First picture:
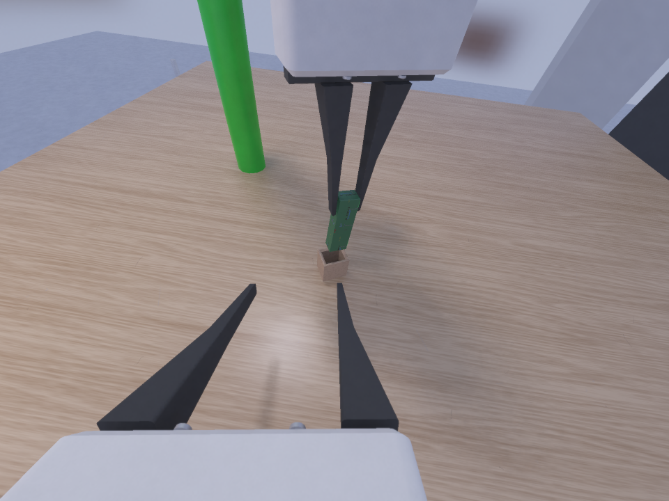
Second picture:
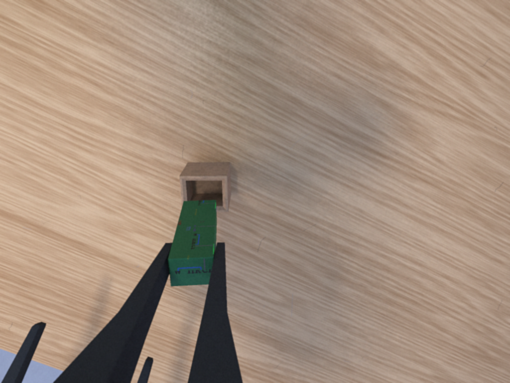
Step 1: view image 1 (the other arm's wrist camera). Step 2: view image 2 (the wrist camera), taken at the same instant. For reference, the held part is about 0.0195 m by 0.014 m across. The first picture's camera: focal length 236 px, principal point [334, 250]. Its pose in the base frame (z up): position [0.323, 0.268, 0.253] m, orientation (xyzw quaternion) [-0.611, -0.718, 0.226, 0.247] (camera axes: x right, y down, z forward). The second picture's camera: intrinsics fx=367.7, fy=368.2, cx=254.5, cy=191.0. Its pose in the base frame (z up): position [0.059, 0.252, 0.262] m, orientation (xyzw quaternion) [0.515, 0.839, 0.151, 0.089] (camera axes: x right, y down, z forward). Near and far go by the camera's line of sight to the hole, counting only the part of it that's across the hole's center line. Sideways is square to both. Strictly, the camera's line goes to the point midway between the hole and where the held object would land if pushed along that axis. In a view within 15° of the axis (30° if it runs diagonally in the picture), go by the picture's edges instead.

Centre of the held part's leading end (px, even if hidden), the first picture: [335, 246]
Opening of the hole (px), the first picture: [333, 254]
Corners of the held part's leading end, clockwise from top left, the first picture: [325, 243], [341, 240], [345, 249], [329, 251]
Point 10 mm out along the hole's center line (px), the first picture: [334, 249]
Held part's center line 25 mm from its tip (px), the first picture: [339, 230]
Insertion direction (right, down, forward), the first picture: [-0.08, 0.63, 0.78]
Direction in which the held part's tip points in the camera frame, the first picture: [-0.15, 0.64, 0.75]
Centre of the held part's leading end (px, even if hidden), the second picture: [200, 210]
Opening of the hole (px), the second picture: [204, 194]
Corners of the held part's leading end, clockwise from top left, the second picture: [184, 201], [215, 200], [216, 219], [185, 221]
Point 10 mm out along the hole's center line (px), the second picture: [202, 200]
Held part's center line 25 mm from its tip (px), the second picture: [198, 228]
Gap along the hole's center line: 20 mm
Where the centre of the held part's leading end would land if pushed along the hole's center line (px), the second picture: [204, 199]
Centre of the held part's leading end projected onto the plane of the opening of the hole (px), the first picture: [334, 256]
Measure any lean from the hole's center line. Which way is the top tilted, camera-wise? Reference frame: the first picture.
Away from the camera.
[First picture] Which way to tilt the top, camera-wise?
Toward the camera.
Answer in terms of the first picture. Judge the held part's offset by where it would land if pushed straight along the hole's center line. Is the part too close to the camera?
Yes.
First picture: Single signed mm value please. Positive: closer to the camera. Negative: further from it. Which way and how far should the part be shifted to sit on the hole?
-3
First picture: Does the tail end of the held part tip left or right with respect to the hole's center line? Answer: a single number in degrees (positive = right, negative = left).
4
